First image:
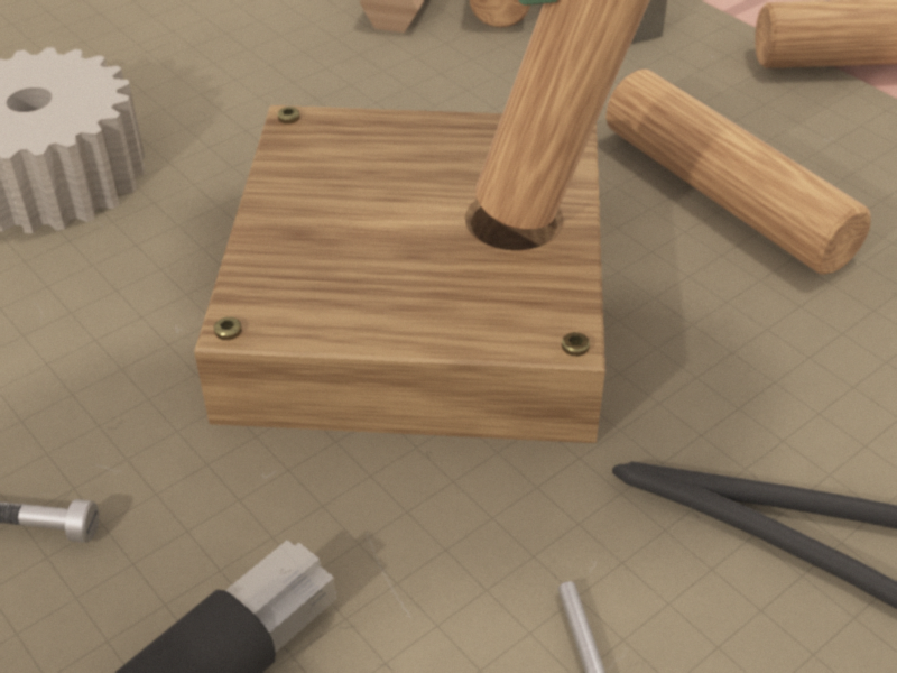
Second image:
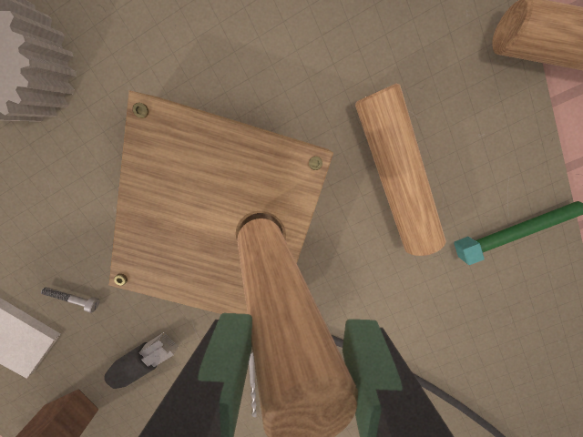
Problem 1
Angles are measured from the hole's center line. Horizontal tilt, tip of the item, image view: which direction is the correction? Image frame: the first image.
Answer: Right

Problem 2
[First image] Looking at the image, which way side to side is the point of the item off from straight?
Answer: Left

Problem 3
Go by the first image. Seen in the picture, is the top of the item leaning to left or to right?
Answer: right
